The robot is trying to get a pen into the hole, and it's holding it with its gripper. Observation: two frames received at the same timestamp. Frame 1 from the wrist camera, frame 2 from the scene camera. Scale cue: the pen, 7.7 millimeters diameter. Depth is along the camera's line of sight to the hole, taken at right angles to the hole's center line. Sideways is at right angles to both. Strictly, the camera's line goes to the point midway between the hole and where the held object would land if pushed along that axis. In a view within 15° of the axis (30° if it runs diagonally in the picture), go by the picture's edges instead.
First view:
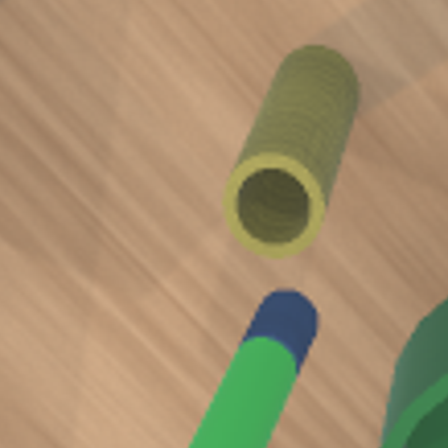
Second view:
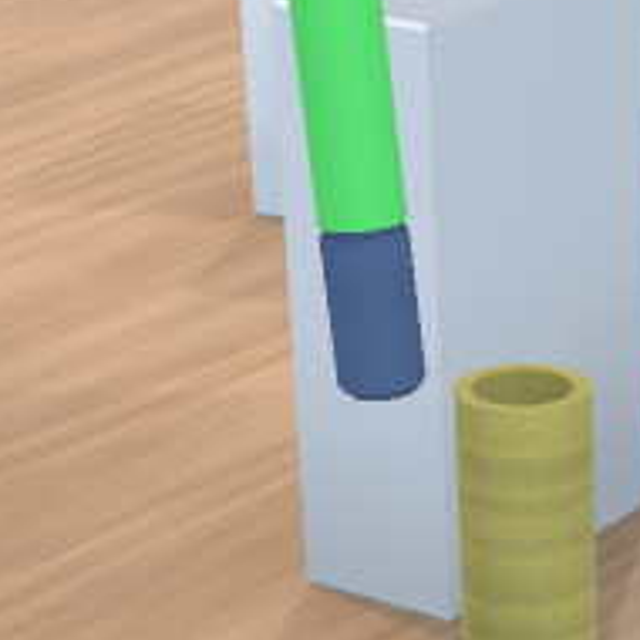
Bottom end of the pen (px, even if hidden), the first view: (289, 315)
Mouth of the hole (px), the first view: (273, 207)
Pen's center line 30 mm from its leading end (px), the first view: (237, 426)
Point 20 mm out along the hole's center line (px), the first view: (252, 263)
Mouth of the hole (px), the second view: (523, 387)
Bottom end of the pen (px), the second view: (383, 391)
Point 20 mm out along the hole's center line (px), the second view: (517, 166)
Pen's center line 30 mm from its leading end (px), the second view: (340, 42)
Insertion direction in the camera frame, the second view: [0.00, 0.88, 0.47]
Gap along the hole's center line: 0.14 cm
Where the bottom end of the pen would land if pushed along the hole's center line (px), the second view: (384, 407)
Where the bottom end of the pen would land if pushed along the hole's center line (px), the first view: (291, 311)
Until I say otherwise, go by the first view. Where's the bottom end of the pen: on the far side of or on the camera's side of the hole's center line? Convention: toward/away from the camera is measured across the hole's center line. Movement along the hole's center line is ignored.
Far side
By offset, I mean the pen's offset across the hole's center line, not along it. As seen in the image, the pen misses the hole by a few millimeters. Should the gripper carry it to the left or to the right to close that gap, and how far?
To the left, 6.1 mm
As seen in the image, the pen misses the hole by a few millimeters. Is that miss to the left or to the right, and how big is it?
To the right, 6.1 mm
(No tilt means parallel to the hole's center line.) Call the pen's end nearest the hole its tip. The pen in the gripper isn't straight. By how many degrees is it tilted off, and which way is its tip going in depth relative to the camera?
4.9°, tip toward the camera
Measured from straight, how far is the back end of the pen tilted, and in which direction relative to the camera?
4.9°, away from the camera
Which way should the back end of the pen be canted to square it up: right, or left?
It should be canted right.
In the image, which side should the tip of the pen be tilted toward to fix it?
Left
